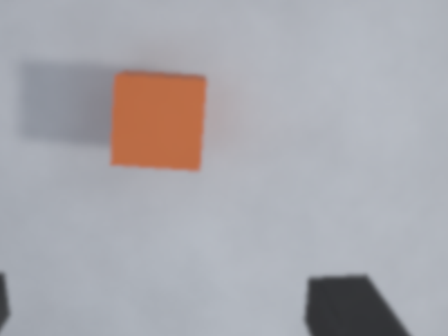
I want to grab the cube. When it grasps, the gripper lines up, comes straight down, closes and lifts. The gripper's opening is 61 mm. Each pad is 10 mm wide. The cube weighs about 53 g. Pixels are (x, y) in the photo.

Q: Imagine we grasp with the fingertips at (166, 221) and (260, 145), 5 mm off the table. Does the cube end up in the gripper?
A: No
